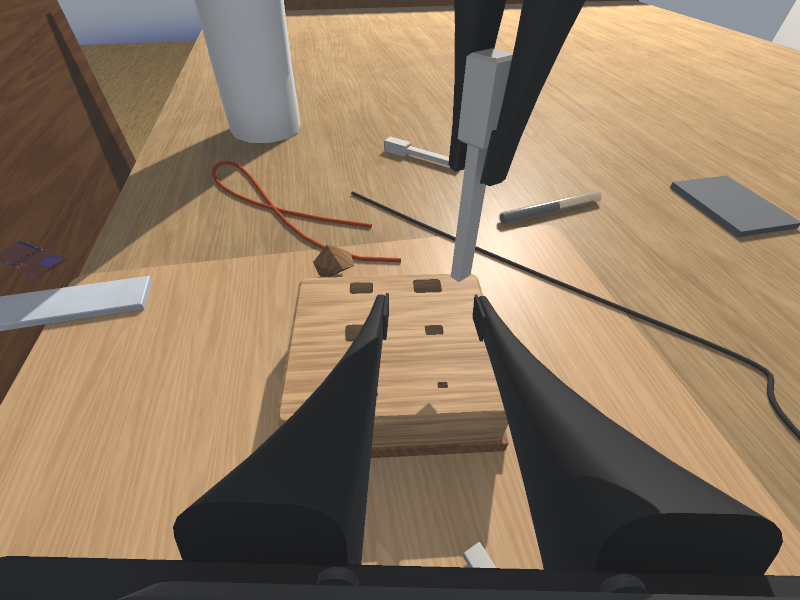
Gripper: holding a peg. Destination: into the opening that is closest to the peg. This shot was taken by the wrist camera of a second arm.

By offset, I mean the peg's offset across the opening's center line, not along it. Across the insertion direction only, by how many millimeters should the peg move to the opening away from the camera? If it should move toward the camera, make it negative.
-2.6 mm
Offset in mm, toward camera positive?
-2.6 mm
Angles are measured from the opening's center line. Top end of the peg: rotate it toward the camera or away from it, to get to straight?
Toward
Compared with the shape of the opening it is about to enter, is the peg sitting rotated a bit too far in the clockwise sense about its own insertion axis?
No
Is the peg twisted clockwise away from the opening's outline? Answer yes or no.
No
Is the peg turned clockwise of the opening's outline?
No.
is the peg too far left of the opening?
no
